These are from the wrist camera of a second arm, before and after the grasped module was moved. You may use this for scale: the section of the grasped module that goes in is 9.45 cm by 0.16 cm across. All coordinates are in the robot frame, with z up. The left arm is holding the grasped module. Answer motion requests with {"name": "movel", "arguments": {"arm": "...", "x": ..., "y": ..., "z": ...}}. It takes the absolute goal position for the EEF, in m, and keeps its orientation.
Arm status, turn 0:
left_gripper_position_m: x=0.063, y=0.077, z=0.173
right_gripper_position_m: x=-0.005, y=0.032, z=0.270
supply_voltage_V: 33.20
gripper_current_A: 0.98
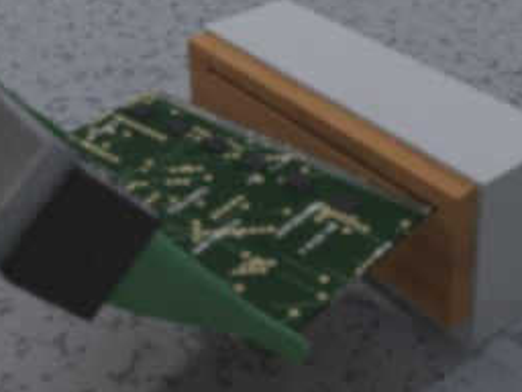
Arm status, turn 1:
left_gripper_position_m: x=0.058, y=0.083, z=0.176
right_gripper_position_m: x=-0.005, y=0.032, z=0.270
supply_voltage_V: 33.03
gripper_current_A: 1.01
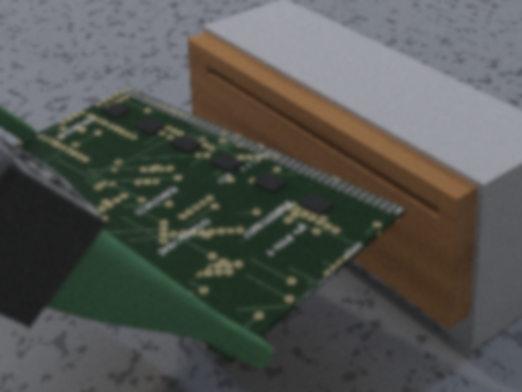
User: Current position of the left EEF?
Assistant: x=0.058, y=0.083, z=0.176
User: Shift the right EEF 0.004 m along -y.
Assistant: {"name": "movel", "arguments": {"arm": "right", "x": -0.005, "y": 0.028, "z": 0.270}}
